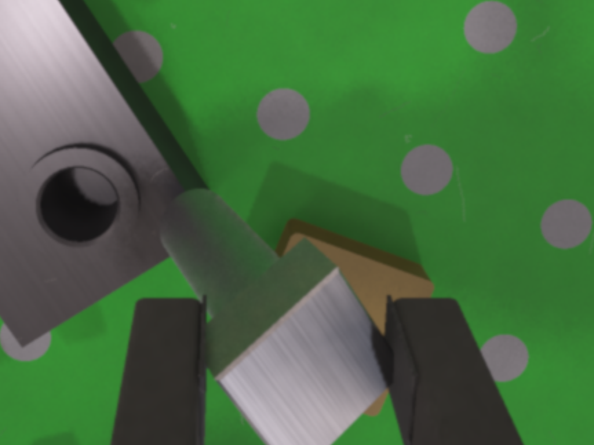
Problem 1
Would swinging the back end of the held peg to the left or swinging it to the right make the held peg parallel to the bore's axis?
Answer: left
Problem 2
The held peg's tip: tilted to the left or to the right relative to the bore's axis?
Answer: left
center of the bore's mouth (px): (78, 206)
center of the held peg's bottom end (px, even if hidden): (193, 222)
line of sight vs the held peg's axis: 31°
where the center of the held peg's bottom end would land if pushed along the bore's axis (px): (193, 213)
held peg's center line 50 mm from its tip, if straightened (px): (185, 368)
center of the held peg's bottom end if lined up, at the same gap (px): (74, 215)
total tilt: 20°
